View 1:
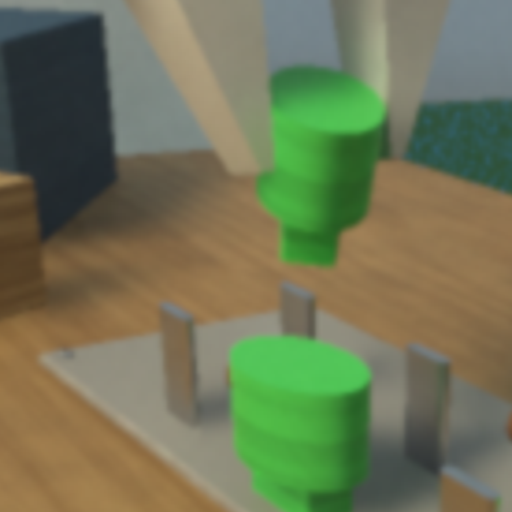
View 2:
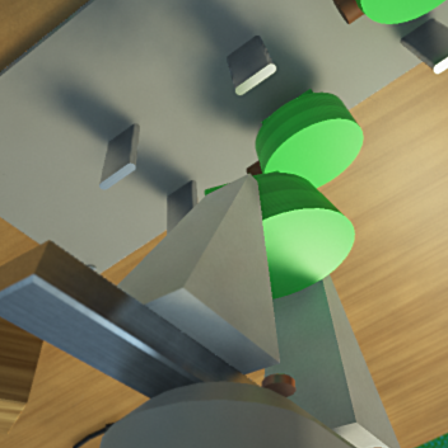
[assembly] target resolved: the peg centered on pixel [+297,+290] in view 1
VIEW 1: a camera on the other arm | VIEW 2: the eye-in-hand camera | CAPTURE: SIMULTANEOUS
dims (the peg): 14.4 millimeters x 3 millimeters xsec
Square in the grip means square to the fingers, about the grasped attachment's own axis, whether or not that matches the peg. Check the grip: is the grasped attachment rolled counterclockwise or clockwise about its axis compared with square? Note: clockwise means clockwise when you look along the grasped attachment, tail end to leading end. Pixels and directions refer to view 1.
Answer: clockwise
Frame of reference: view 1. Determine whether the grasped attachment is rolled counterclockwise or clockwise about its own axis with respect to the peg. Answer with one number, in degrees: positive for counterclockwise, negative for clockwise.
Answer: -30
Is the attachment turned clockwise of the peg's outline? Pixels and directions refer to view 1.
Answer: Yes.
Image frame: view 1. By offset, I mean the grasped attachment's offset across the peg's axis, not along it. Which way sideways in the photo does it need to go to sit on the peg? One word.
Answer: left
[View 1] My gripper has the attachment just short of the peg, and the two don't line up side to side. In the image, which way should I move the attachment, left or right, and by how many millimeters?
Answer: Left, 2.4 mm
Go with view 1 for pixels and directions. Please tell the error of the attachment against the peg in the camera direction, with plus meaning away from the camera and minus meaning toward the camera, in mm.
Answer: -38.6 mm
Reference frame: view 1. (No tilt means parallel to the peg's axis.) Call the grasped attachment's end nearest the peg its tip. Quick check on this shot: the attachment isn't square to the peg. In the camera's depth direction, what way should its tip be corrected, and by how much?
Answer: Toward the camera, 12°
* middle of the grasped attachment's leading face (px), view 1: (306, 240)
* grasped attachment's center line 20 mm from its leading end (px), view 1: (318, 151)
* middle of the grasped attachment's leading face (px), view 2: (244, 196)
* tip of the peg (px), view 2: (117, 176)
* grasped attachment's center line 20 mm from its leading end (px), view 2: (269, 231)
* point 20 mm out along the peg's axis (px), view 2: (111, 215)
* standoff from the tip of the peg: 22.5 mm
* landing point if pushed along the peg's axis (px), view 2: (235, 155)
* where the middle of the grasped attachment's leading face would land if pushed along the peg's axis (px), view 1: (308, 340)
